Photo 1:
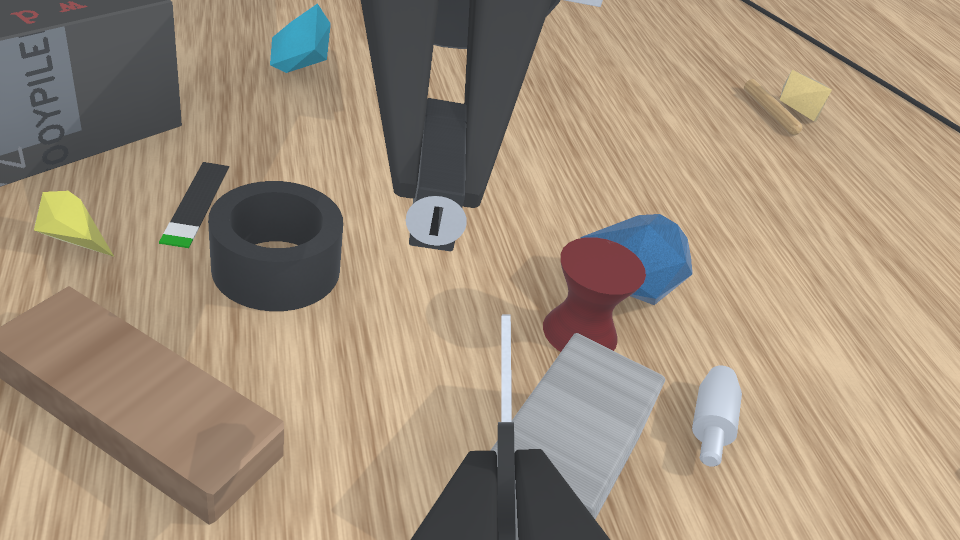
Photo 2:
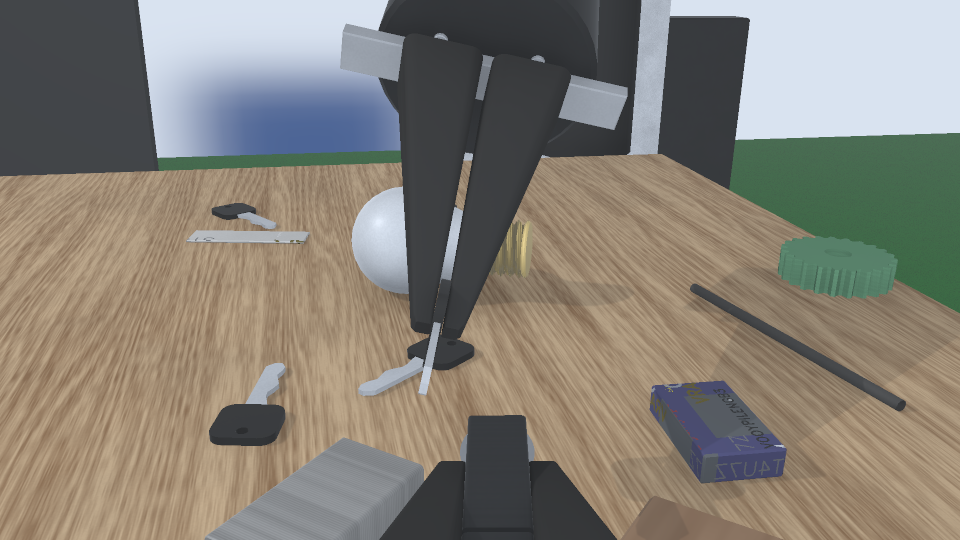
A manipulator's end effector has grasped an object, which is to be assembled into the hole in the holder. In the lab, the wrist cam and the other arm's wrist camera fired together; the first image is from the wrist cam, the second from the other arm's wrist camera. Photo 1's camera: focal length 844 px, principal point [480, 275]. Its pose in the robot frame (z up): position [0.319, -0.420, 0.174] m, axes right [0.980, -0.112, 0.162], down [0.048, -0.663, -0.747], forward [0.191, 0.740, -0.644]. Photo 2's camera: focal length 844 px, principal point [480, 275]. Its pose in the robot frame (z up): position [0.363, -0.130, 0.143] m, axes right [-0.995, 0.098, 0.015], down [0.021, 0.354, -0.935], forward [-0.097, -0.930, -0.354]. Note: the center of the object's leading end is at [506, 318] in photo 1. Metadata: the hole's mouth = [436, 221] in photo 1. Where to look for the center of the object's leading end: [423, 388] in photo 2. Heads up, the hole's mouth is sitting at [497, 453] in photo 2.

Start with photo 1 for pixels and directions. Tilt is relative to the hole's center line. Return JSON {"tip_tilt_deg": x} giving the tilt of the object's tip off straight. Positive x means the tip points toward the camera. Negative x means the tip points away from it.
{"tip_tilt_deg": 4}
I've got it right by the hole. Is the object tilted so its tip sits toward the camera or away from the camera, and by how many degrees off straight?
Tip toward the camera, 4°
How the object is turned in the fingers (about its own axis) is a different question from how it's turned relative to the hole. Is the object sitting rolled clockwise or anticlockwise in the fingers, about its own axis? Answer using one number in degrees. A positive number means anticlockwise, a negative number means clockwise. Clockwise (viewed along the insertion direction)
0
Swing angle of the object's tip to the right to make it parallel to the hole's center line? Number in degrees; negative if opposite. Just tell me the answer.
-1
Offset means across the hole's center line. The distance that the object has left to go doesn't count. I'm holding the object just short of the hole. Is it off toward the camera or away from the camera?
It's off away from the camera.
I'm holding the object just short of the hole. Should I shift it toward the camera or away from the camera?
I should shift it toward the camera.
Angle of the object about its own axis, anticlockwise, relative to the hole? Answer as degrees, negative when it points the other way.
13
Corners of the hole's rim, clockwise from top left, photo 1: [434, 205], [443, 207], [437, 236], [429, 234]
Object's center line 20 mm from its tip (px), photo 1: [506, 395]
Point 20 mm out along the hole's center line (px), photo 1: [432, 276]
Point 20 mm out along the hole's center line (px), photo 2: [496, 399]
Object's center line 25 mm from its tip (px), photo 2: [432, 346]
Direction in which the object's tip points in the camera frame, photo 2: [-0.02, 0.29, -0.96]
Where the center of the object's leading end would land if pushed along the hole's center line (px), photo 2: [412, 461]
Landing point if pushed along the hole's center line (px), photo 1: [503, 237]
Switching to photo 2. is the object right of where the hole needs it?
no
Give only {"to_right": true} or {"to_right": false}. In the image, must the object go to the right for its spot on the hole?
{"to_right": true}
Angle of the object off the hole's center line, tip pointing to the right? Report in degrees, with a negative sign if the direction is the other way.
-1
